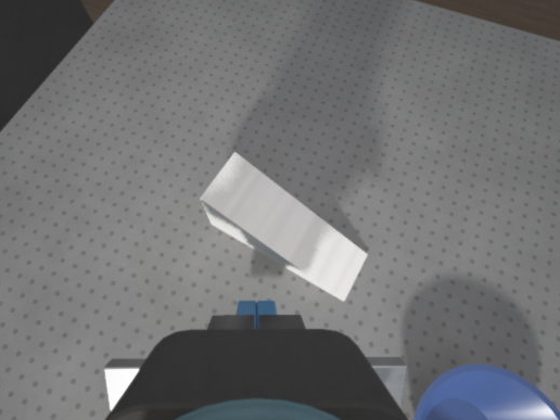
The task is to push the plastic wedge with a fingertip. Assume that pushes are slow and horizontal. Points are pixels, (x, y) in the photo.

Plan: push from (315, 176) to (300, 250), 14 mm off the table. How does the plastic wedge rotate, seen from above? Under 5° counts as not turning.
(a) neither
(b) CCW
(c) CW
c
